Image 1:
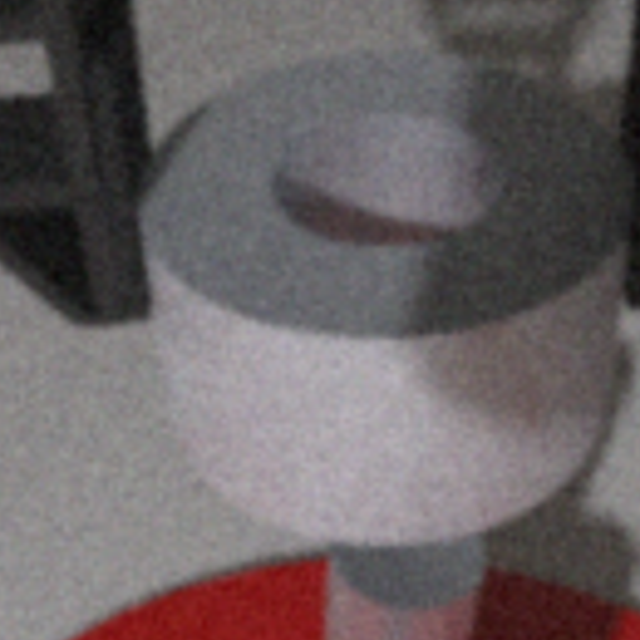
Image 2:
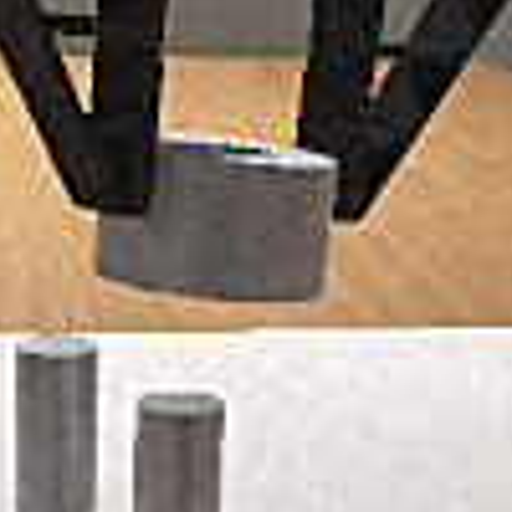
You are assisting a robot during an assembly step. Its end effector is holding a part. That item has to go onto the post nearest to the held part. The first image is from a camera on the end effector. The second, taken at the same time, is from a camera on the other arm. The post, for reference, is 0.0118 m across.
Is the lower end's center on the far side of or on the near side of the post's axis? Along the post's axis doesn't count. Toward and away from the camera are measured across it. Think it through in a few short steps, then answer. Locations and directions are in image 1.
Image 1: lower end at (389, 381), post at (408, 549)
Image 2: lower end at (207, 282), post at (180, 401)
Let g be the gap along the axis, d the offset away from image 1's camera, and s the offset to the right in image 1
s ≈ -2.8 mm
In image 1 it looks 11.3 mm out along the axis: 0.66 g + 0.75 d + 0.01 s = 11.3
In image 2 it looks 15.6 mm out along the axis: 0.97 g - 0.22 d - 0.13 s = 15.6
Solving: g = 15.9 mm, d = 1.1 mm
So: Far side

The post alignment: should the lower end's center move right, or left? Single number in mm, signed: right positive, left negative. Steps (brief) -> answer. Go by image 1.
Lower end at (389, 381), post at (408, 549)
Gap along the axis ≈ 16.0 mm
Pushed straight on, it lands at (372, 534)
Its miss has a component of 37.0 px left
Scale that way ≈ 13.09 px/mm
Offset = 37.0 / 13.09 = 2.8 mm
So: 2.8

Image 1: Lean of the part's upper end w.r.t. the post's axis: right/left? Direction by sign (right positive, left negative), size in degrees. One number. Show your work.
Lower end at (389, 381)
10 mm back along its center line: (387, 269)
If it were straight, that would be at (402, 268)
The difference has a component of 14.8 px left
At about 15.6 px/mm, that's 14.8 / 15.6 = 0.9 mm
Its upper end leans asin(0.9 / 10) = 5° that way, so its lower end points right
So: -5

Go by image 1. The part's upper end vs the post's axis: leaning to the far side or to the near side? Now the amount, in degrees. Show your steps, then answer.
If it were straight, the part would be seen about 47° from end-on
It's seen about 47° from end-on
Its upper end leans 47 - 47 = 0°
So: 0 degrees
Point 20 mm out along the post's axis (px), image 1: (435, 353)
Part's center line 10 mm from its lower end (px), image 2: (215, 206)
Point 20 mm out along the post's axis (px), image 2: (185, 251)
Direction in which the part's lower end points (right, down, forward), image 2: [-0.12, 0.97, 0.23]
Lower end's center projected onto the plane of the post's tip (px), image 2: (203, 401)
